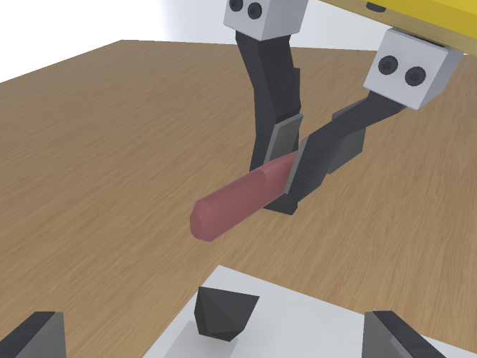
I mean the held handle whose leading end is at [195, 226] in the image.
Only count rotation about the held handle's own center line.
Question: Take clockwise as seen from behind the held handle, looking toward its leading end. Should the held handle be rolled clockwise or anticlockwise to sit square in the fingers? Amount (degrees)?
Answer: anticlockwise, 15.1°
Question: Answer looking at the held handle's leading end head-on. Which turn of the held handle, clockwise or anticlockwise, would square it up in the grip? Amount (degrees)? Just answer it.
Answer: clockwise, 15.1°
